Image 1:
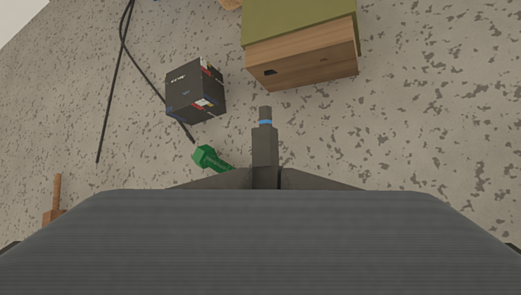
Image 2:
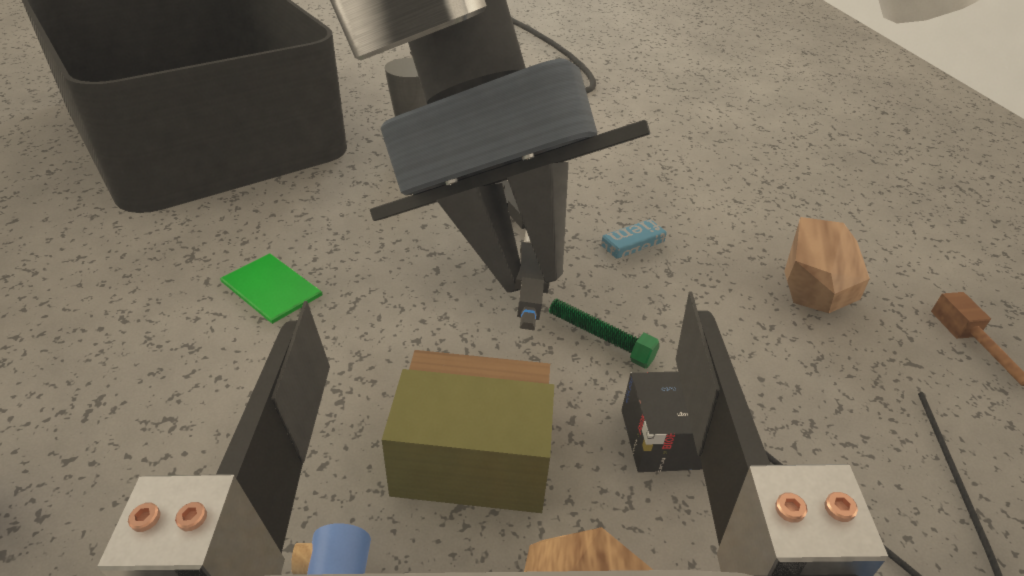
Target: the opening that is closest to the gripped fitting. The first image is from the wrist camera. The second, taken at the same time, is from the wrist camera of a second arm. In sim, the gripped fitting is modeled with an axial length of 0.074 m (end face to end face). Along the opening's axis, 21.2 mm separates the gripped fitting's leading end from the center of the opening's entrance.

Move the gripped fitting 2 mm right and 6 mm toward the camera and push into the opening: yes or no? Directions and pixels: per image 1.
No. That move goes the wrong way. Tilt the gripped fitting's rear end 2.4° left and 4.7° toward the camera, pivoting on its tip. Twist it 3.5° clockwise, as seen from its rear end. Shift the gripped fitting 2 mm right and 6 mm away from the camera. Then guide it straight in.
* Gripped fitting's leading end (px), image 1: [264, 106]
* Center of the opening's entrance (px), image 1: [269, 72]
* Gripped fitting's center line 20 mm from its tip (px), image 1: [265, 150]
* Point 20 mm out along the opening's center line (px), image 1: [269, 109]
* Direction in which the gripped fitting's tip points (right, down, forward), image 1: [-0.03, -0.99, 0.15]
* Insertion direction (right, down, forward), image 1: [0.01, -0.97, 0.23]
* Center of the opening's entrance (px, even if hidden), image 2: [523, 377]
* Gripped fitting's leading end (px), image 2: [527, 326]
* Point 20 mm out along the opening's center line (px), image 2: [527, 339]
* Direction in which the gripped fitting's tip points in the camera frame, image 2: [-0.08, 0.57, -0.82]
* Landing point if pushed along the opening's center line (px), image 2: [523, 365]
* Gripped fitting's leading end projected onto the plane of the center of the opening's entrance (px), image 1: [264, 65]
